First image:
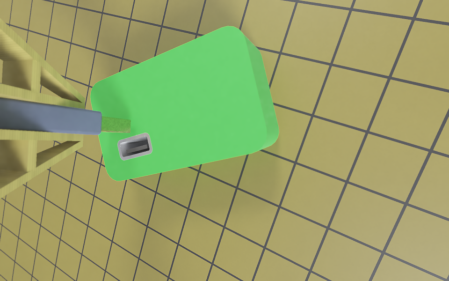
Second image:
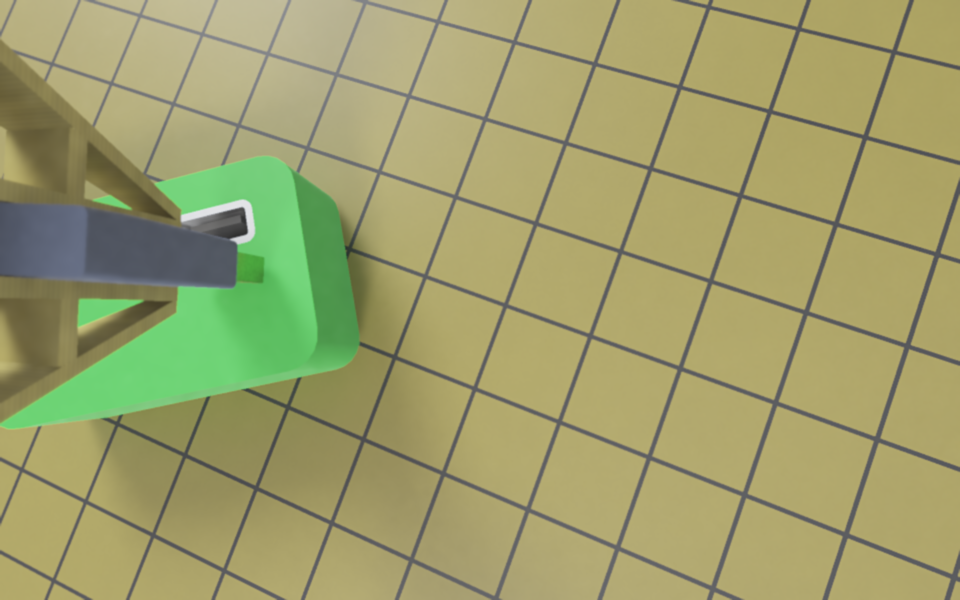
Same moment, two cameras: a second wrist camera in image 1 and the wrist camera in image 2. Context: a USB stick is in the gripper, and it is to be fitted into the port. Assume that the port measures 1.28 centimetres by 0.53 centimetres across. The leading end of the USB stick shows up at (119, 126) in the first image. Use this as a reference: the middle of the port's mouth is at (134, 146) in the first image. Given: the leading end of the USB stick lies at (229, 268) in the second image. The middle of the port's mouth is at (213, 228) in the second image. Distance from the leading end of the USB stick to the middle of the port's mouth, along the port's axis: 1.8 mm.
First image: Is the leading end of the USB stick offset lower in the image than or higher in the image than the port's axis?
Higher
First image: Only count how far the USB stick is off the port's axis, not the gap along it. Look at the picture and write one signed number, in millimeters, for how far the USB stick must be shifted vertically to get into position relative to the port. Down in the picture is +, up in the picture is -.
+7.7 mm
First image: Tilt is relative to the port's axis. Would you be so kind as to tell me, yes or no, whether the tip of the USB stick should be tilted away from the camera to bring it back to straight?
Yes
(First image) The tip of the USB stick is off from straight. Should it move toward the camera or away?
away
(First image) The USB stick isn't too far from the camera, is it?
Yes, it is.
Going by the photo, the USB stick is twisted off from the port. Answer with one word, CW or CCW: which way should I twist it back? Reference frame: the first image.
CCW
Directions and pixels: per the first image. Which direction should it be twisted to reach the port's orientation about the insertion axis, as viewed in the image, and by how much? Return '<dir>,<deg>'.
counterclockwise,14
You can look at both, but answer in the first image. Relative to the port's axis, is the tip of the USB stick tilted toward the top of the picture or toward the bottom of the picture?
Down
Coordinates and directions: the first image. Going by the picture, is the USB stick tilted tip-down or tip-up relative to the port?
tip-down
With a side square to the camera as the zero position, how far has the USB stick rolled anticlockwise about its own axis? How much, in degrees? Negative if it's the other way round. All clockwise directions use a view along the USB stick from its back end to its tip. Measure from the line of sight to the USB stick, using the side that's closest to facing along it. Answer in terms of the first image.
3
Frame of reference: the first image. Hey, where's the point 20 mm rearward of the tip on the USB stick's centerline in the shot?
(60, 120)
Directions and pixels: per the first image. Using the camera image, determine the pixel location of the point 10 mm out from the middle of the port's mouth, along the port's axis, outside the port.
(112, 149)
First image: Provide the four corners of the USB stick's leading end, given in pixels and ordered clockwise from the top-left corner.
(108, 120), (131, 119), (130, 132), (107, 132)
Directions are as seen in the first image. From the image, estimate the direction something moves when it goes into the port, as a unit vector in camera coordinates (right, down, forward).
[0.38, -0.07, 0.92]
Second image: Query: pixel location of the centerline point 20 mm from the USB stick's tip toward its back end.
(152, 258)
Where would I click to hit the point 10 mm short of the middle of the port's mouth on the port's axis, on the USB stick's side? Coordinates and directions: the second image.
(173, 213)
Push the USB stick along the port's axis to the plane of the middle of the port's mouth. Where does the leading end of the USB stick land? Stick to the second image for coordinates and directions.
(235, 270)
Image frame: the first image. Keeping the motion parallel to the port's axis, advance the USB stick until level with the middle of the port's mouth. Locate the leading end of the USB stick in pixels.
(122, 126)
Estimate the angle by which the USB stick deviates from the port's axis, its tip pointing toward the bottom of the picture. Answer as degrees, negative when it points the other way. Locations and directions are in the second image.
-4
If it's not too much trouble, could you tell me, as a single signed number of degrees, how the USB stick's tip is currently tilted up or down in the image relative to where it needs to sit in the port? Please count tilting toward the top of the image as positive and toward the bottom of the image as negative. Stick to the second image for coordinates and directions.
+4°
